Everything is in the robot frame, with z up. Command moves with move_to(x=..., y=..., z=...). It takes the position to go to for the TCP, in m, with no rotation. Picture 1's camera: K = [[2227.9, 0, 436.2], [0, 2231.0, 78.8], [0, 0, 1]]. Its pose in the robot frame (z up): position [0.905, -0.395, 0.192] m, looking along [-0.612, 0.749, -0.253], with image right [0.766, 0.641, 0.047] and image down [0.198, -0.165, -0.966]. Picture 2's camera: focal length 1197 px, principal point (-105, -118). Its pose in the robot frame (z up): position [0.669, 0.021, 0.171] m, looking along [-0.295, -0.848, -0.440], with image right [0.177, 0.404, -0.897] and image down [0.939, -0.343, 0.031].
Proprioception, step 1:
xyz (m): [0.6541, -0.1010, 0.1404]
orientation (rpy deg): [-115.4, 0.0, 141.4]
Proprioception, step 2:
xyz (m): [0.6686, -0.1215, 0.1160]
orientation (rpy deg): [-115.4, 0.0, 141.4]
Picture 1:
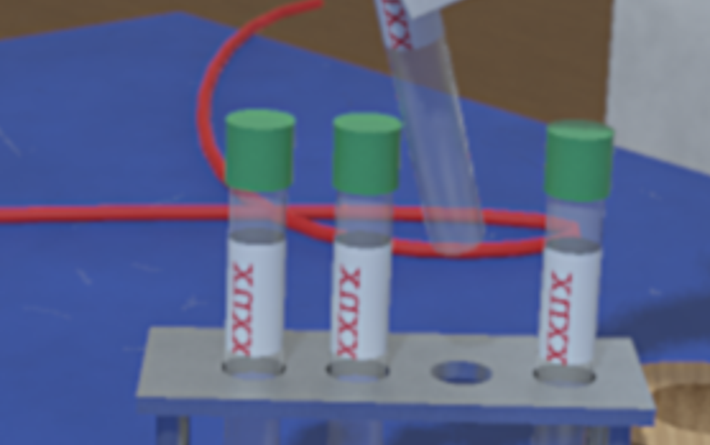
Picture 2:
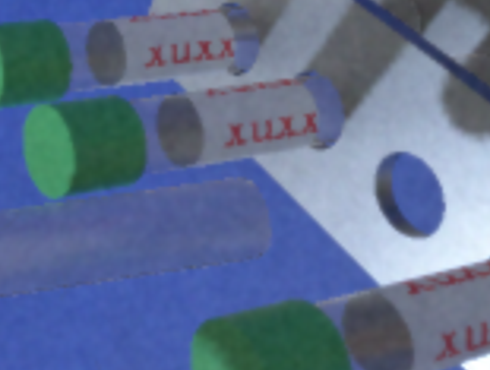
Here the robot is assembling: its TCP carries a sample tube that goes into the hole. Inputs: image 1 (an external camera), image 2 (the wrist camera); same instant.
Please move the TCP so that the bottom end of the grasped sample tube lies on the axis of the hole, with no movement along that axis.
move_to(x=0.6697, y=-0.1200, z=0.1160)
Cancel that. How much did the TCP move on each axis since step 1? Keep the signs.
[0.0145, -0.0205, -0.0244]
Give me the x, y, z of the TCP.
[0.6686, -0.1215, 0.1160]
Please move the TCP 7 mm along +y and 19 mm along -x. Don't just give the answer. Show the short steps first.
Now at [0.6686, -0.1215, 0.1160]
Move by [-0.0190, 0.0070, 0.0000]
x: 0.6686 - 0.0190 = 0.6496
y: -0.1215 + 0.0070 = -0.1145
z: 0.1160 + 0.0000 = 0.1160
Answer: move_to(x=0.6496, y=-0.1145, z=0.1160)
